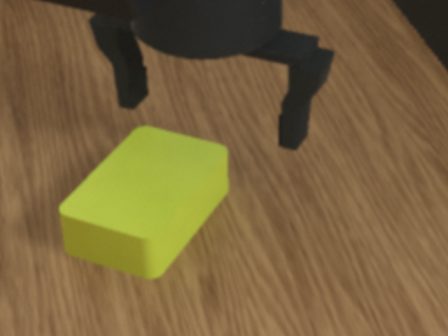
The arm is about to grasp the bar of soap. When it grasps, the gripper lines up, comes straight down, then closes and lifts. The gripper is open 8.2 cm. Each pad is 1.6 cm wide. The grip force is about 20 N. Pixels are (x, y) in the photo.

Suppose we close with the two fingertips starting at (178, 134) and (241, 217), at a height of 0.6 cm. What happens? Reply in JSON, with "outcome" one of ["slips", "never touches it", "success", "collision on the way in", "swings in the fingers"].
{"outcome": "slips"}
